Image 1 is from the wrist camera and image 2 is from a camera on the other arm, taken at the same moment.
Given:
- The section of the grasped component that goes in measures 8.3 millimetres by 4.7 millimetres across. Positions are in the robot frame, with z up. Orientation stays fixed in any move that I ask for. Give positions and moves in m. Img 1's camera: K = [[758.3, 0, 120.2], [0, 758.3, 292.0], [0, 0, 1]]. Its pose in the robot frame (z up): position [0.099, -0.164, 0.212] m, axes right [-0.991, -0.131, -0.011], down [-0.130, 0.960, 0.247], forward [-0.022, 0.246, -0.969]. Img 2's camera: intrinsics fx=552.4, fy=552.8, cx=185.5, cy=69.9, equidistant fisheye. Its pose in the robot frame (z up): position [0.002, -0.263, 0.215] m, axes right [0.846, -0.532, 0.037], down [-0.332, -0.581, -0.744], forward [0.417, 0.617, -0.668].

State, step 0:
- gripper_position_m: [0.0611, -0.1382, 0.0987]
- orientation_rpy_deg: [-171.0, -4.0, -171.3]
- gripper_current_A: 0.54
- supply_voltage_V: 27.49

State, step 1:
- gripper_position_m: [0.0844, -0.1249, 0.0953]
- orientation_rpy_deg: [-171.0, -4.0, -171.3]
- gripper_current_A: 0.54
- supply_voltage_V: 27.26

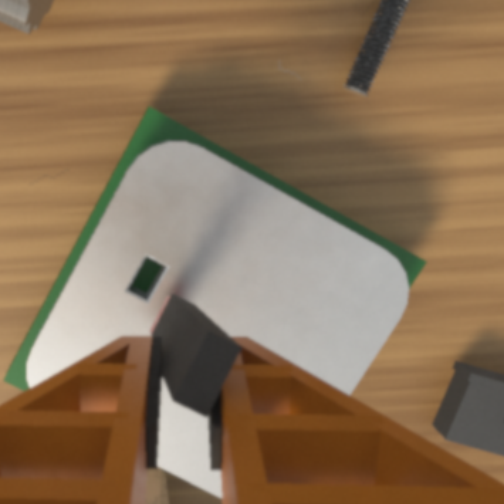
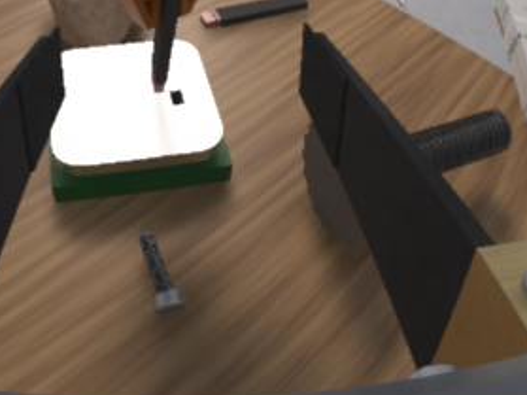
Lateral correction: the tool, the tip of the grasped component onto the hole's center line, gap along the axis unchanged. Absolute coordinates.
[0.0898, -0.1319, 0.0953]

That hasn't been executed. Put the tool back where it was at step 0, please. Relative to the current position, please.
[-0.0233, -0.0133, 0.0034]
